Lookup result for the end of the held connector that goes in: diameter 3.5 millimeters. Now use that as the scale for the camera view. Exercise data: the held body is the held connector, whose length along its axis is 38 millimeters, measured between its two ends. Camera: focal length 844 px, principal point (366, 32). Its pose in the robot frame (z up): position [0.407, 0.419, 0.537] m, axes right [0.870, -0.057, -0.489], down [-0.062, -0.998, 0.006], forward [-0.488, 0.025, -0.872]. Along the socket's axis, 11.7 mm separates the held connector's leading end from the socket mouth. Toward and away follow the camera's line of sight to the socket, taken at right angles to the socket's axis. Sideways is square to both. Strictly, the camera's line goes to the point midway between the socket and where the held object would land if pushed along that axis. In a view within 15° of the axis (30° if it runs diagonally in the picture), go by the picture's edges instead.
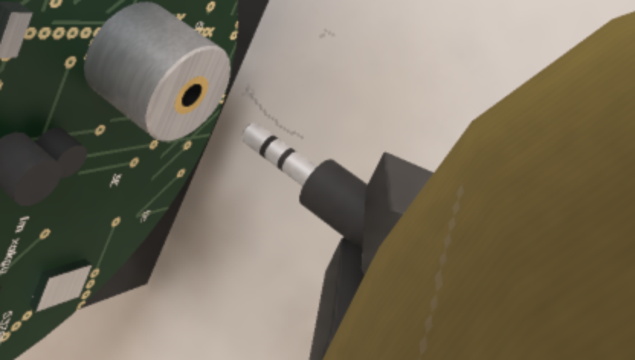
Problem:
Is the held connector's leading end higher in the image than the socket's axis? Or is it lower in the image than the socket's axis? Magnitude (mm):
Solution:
1 mm higher
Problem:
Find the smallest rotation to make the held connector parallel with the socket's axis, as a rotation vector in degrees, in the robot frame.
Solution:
[0, 0, 0]
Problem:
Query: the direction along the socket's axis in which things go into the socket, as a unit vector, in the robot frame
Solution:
[-0.85, 0.53, 0.00]
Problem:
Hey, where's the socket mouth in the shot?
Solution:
(191, 95)
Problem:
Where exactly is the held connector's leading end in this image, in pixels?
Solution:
(247, 130)
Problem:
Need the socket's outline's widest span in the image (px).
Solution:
28
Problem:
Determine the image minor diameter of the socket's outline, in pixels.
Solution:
15
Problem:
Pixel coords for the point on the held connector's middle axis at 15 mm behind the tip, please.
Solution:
(322, 186)
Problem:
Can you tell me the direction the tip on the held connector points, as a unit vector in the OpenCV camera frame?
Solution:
[-0.77, -0.47, 0.43]
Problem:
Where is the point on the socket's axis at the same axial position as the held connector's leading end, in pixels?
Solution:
(244, 134)
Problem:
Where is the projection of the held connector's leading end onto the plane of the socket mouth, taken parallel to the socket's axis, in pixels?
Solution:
(194, 91)
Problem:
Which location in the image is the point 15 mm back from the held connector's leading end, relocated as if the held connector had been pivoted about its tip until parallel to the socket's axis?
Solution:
(322, 186)
